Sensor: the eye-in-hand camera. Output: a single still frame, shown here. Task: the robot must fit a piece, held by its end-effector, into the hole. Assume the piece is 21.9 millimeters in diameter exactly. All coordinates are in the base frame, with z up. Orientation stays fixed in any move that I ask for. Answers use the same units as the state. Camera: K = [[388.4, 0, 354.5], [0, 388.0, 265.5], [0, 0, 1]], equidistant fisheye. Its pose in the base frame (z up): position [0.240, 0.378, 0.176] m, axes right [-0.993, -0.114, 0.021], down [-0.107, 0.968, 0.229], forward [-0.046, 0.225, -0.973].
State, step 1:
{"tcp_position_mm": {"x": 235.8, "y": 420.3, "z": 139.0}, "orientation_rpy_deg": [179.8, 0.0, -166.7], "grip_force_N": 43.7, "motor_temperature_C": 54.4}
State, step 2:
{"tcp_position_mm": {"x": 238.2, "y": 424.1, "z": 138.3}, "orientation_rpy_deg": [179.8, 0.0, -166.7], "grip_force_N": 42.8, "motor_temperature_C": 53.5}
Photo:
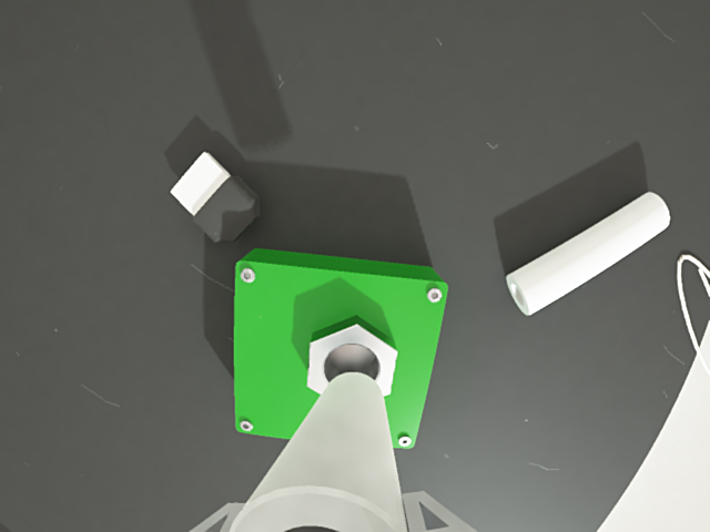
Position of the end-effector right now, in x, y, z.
{"x": 238.2, "y": 424.1, "z": 138.3}
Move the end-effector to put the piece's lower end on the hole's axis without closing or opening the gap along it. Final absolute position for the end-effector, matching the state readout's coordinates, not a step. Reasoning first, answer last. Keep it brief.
Now at {"x": 238.2, "y": 424.1, "z": 138.3}
Move by {"x": 0.5, "y": -1.4, "z": 0.0}
x: 238.2 + 0.5 = 238.7
y: 424.1 - 1.4 = 422.7
z: 138.3 + 0.0 = 138.3
Answer: {"x": 238.7, "y": 422.7, "z": 138.3}
